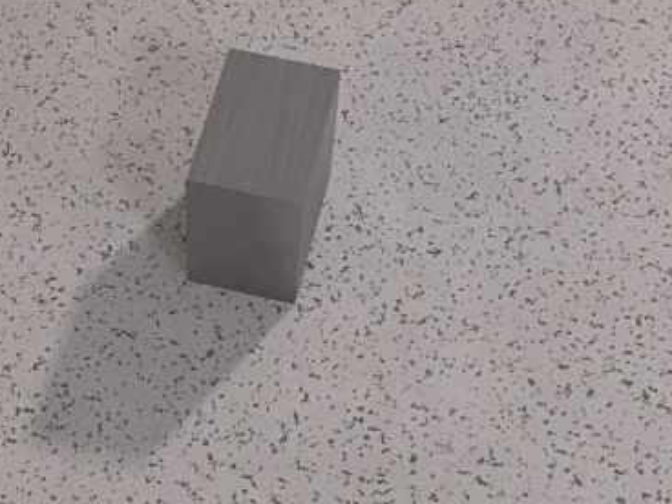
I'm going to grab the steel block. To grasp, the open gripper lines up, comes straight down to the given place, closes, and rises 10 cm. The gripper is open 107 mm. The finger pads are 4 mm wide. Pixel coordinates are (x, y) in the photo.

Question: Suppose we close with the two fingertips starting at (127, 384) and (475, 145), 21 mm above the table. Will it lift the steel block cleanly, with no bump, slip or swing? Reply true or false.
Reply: false
